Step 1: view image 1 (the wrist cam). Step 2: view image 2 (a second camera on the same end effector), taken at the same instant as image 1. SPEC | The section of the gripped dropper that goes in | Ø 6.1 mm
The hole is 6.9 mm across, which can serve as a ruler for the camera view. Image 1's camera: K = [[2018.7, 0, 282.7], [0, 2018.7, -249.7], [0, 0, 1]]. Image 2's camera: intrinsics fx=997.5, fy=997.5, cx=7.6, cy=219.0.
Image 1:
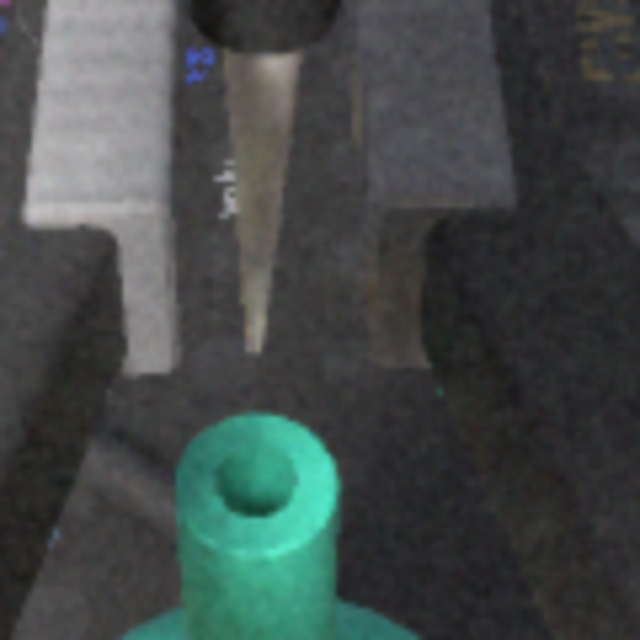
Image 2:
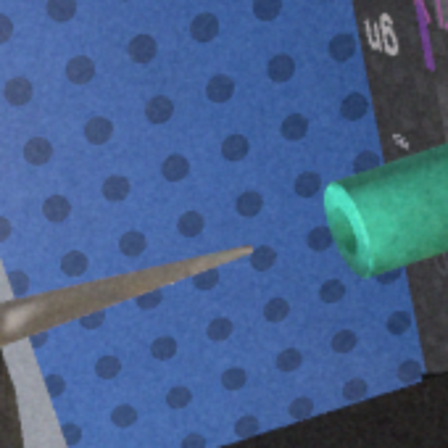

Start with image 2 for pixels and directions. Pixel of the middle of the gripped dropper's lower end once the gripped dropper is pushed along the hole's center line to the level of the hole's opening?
(332, 221)
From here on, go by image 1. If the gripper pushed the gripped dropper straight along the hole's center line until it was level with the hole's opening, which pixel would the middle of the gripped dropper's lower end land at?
(257, 433)
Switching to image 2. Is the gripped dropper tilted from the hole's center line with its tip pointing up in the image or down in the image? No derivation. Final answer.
down
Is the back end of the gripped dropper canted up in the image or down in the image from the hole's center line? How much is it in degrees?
up, 2°
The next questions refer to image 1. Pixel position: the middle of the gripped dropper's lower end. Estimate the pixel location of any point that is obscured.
(255, 347)
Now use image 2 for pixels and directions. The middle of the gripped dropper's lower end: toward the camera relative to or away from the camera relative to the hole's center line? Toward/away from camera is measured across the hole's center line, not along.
away
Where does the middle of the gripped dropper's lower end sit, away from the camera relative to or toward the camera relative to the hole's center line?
away
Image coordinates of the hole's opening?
(345, 231)
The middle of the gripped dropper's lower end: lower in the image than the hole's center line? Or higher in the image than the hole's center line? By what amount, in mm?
higher, 2 mm
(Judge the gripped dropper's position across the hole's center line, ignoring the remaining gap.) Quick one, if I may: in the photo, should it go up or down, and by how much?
Down, 2 mm
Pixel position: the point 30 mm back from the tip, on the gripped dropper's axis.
(43, 311)
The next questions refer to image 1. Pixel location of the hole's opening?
(256, 480)
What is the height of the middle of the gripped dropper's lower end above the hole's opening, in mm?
12 mm
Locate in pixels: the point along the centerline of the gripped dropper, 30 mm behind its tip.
(261, 85)
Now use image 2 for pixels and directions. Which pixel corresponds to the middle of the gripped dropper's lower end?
(251, 248)
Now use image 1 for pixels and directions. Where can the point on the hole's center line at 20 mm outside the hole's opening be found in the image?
(251, 328)
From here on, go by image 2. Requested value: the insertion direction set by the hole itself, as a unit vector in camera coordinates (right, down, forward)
[0.95, -0.32, -0.01]
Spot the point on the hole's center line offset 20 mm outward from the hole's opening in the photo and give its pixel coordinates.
(203, 279)
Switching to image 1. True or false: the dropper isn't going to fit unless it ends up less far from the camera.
True
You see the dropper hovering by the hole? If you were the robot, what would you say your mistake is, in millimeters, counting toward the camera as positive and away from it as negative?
-4 mm
